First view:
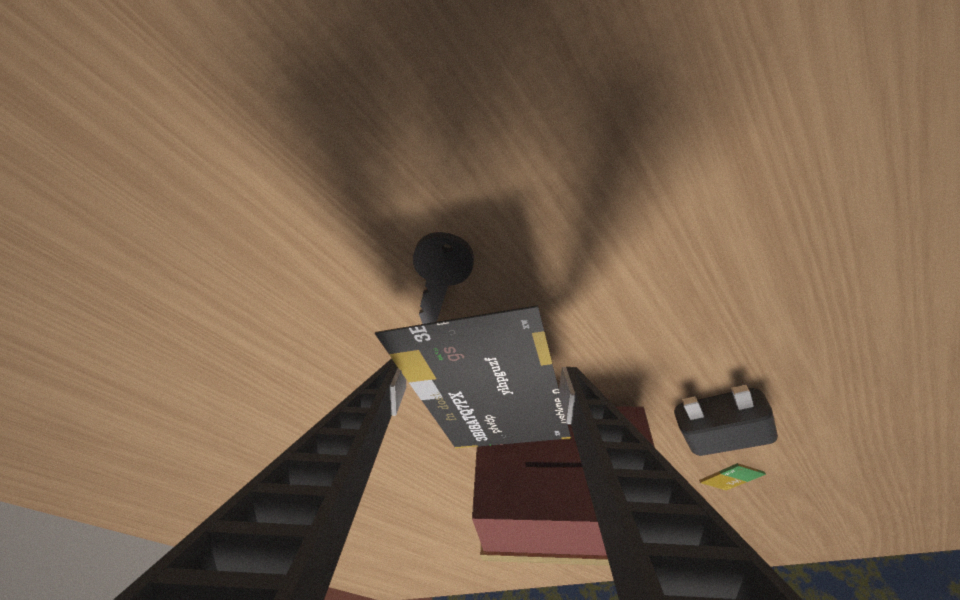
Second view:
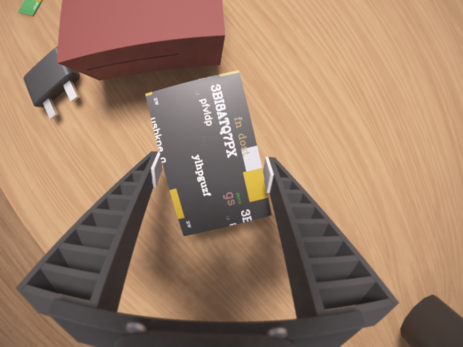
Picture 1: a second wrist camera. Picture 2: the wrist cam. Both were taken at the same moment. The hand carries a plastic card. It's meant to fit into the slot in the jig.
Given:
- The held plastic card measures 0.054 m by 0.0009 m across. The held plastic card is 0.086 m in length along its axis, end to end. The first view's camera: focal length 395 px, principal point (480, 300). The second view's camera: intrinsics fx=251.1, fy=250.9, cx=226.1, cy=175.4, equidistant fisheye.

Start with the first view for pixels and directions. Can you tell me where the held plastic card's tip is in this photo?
(511, 442)
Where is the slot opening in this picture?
(585, 464)
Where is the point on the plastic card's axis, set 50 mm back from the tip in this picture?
(482, 382)
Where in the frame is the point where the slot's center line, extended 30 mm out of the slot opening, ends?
(590, 433)
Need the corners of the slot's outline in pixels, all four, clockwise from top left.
(525, 461), (646, 462), (647, 468), (526, 466)
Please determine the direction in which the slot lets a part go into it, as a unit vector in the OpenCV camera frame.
[0.11, 0.72, 0.69]
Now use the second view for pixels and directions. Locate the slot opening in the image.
(130, 61)
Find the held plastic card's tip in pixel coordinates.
(191, 80)
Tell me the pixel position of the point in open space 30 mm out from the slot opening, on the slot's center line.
(132, 112)
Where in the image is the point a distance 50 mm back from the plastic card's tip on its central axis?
(212, 167)
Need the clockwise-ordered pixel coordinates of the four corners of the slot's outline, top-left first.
(86, 69), (178, 54), (178, 55), (87, 70)
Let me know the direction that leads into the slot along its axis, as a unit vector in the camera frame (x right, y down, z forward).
[-0.07, -0.98, -0.18]
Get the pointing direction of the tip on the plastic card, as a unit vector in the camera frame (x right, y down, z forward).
[-0.23, -0.96, -0.17]
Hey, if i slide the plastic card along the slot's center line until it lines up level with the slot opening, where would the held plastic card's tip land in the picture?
(189, 55)
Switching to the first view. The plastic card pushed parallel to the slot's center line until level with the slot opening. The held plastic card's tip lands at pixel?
(513, 457)
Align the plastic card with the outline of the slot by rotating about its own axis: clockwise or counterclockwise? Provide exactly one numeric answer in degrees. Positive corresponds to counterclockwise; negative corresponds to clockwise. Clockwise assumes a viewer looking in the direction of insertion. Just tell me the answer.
-1
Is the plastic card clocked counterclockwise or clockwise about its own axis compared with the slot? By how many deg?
counterclockwise, 1 degree
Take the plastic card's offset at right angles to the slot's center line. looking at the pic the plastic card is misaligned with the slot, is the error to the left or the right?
to the left
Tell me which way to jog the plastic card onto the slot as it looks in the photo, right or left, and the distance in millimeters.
Right, 34.1 millimeters
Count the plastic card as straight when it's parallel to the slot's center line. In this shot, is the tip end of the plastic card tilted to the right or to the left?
It's tilted to the right.
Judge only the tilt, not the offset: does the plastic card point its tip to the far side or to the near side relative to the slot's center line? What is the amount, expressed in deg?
far side, 2 degrees
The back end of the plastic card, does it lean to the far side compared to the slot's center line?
no
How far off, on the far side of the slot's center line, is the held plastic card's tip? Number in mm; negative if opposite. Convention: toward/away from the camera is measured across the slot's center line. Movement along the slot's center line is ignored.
0.3
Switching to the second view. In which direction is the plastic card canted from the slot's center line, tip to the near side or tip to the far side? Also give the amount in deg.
far side, 3 degrees
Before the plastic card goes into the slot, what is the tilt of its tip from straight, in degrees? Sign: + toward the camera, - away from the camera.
-3°
